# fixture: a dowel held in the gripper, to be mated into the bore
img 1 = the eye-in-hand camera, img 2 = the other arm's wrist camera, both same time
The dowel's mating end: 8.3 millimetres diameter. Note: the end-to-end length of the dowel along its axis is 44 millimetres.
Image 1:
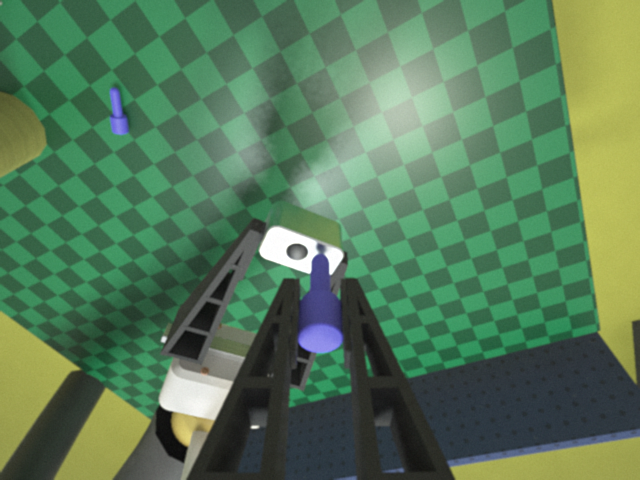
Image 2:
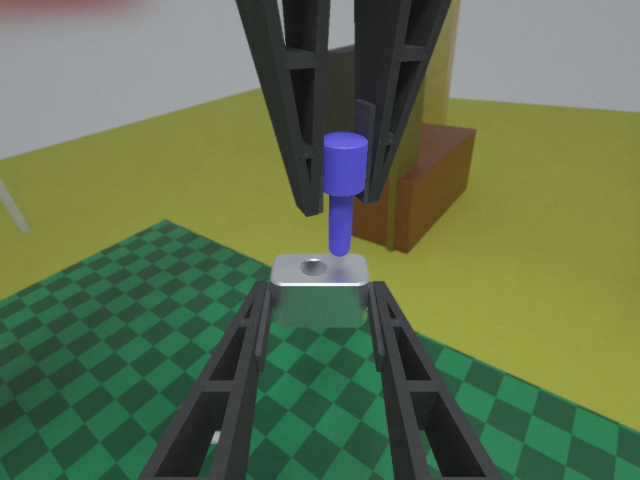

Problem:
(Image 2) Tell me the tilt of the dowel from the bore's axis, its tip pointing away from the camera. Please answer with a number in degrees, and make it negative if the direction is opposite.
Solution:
0
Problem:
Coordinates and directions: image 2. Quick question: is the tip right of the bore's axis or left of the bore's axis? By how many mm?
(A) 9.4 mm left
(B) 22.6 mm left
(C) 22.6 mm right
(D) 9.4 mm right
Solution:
D
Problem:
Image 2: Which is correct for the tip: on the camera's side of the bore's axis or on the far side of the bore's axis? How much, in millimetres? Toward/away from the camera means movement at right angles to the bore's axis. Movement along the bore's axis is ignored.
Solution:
Far side, 4.2 mm
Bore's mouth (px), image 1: (297, 252)
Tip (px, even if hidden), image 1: (320, 257)
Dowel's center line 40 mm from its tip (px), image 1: (320, 329)
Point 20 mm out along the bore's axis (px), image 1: (294, 283)
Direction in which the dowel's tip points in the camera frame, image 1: [0.00, -0.60, 0.80]
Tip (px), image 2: (339, 254)
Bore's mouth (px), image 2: (313, 267)
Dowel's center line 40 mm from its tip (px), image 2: (342, 152)
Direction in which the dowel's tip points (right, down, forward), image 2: [0.00, 0.84, 0.55]
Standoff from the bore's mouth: 3.0 mm
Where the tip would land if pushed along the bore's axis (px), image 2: (338, 260)
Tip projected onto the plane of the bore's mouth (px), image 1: (320, 252)
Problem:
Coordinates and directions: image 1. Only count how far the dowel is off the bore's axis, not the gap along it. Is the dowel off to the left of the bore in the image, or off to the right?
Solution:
It's off to the right.
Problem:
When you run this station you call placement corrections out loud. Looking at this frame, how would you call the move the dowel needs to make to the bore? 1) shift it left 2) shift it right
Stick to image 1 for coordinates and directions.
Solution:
1
